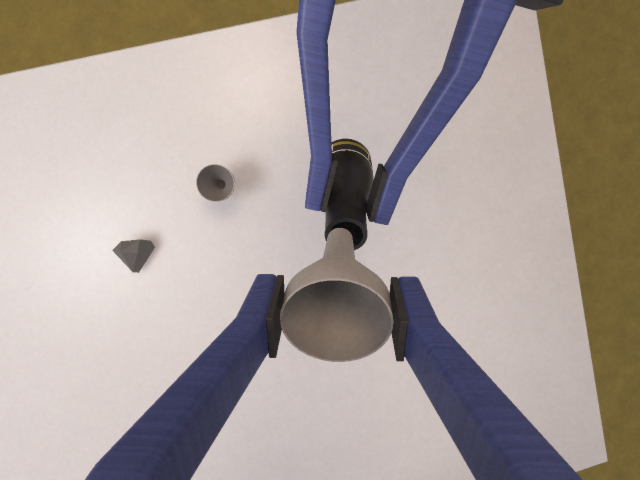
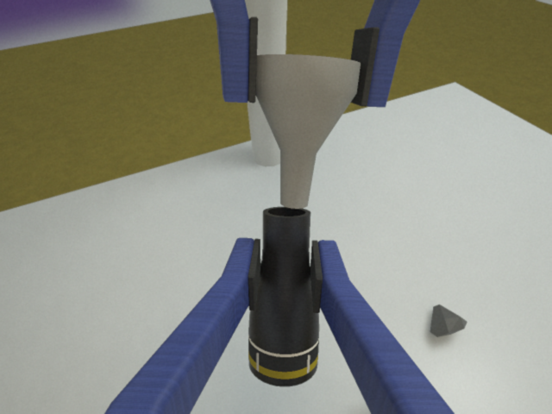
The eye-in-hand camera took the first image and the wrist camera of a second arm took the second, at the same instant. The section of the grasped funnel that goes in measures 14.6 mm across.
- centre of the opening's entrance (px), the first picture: [346, 235]
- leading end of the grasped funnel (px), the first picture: [340, 238]
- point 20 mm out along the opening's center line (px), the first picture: [346, 263]
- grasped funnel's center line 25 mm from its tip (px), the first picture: [338, 270]
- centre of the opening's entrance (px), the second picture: [286, 211]
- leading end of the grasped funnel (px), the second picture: [294, 203]
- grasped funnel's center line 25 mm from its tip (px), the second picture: [299, 144]
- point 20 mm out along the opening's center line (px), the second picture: [287, 164]
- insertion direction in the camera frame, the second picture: [-0.02, 0.98, 0.22]
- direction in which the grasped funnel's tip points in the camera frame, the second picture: [-0.06, 0.94, 0.33]
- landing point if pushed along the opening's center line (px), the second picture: [293, 211]
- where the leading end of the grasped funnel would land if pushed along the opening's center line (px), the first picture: [340, 234]
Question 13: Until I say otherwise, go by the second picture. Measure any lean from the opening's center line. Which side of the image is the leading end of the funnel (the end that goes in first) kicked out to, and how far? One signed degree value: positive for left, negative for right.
3°
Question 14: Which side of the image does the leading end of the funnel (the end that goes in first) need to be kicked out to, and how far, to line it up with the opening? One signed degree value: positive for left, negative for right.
-3°
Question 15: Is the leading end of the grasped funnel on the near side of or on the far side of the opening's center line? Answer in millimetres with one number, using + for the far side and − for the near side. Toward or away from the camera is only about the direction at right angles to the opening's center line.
-0.1
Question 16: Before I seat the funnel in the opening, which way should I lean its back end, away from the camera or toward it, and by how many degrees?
Away from the camera, by 6 degrees.
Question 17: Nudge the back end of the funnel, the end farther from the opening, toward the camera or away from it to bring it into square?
Away from it
